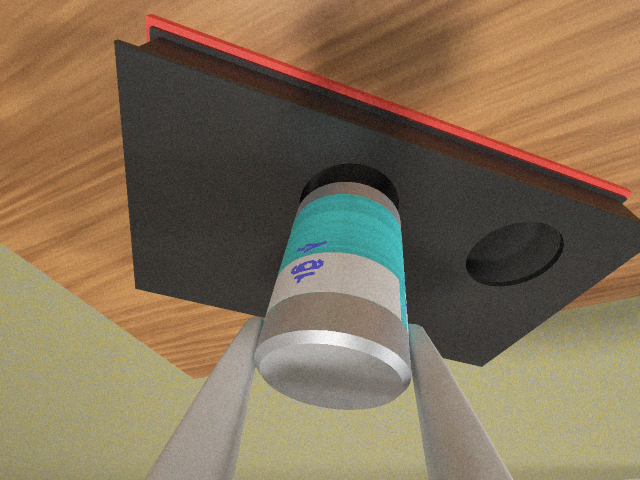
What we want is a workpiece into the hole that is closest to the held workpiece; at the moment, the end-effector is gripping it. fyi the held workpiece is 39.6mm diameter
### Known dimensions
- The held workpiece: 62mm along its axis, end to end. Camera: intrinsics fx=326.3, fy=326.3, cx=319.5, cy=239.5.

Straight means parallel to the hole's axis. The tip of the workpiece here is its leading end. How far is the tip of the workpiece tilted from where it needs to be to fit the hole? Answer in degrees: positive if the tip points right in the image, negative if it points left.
+5.2°
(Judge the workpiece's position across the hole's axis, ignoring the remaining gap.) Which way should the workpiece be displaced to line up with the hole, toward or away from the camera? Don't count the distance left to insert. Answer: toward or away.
away
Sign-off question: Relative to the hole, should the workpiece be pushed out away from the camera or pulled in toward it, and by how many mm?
Out away from the camera, 1.1 mm
